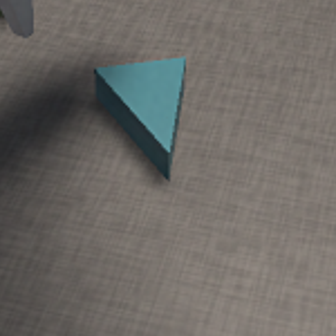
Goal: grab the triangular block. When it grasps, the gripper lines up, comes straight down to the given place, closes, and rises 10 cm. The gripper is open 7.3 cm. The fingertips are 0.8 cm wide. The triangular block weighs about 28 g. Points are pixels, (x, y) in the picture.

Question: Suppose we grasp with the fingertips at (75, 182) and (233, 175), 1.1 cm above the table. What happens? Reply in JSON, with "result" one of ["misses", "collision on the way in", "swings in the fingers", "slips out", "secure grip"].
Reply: {"result": "misses"}
